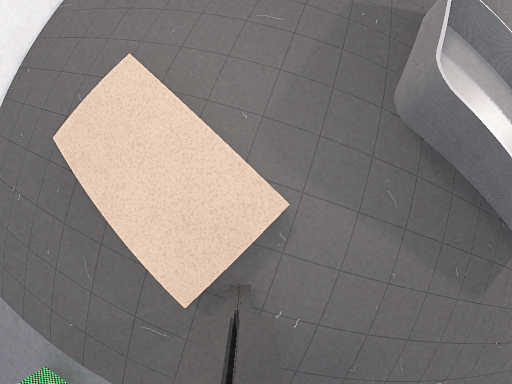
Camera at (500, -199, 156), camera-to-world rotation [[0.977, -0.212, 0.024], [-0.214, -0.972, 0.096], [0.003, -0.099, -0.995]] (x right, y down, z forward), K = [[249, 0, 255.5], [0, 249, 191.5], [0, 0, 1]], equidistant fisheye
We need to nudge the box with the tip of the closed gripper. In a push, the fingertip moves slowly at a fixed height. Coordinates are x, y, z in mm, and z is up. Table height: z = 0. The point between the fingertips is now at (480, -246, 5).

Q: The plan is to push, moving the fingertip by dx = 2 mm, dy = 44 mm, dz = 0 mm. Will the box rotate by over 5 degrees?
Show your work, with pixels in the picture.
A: The push goes from (240, 296) to (228, 227).
In the picture, it goes mostly up.
The center of mass is at (153, 168). Projected to the push's height, it's at (158, 170).
The push's line passes right of the center of mass.
Pushing up, right of the center of mass, turns it counterclockwise.
Answer: Yes.
